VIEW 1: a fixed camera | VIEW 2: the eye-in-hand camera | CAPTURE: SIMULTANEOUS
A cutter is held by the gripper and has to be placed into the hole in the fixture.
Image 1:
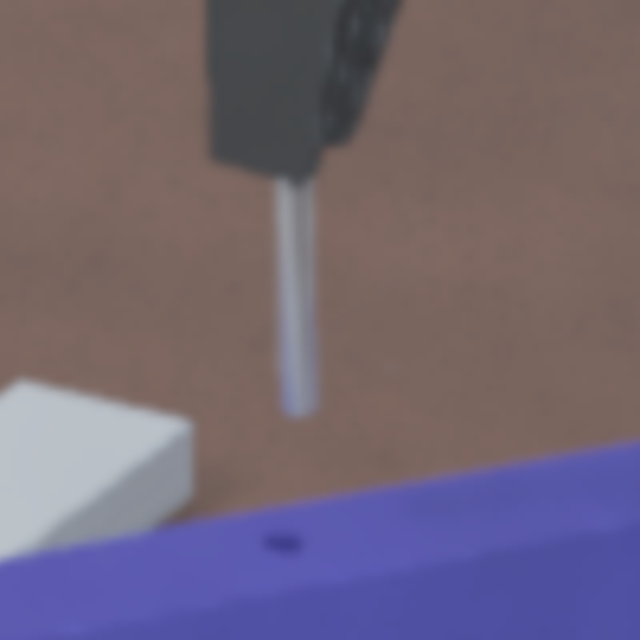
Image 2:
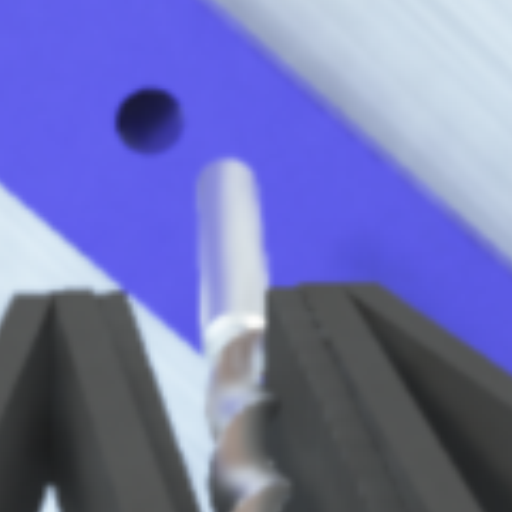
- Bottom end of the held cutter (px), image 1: (298, 408)
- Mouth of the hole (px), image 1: (284, 543)
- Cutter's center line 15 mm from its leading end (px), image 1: (295, 268)
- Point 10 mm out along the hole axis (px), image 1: (289, 443)
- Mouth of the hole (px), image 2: (150, 121)
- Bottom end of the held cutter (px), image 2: (226, 186)
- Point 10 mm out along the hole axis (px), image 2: (180, 170)
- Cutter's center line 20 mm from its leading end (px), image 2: (236, 315)
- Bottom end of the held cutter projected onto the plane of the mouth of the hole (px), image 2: (183, 122)
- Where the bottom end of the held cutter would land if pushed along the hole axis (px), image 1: (292, 534)
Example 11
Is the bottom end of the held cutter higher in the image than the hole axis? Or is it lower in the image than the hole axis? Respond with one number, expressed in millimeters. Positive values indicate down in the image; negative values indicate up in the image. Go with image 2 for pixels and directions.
0
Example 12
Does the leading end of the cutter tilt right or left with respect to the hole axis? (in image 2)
Right
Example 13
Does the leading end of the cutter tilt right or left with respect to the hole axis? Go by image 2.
Right
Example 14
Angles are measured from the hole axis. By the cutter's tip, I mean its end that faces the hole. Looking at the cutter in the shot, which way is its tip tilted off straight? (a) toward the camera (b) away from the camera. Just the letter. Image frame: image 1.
b
